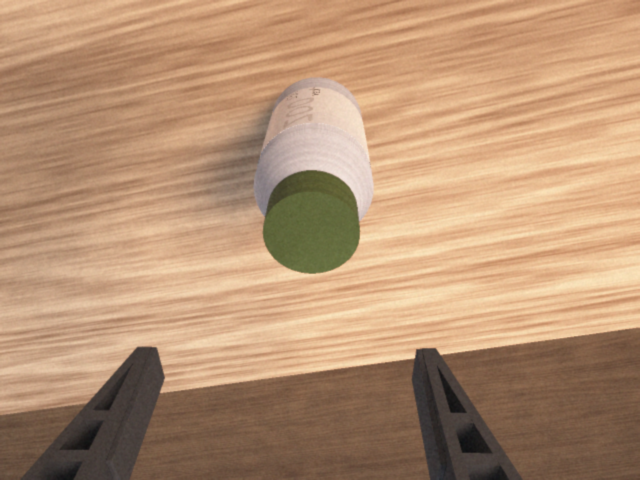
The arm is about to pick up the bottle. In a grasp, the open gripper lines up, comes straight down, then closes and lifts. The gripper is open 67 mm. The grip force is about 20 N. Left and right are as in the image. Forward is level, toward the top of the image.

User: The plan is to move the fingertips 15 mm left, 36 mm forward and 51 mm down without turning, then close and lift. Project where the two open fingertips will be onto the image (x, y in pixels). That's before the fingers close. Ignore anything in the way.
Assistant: [138, 157] and [353, 158]

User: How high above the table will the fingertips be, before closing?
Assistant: 68 mm

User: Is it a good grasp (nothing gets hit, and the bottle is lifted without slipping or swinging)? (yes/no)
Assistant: no
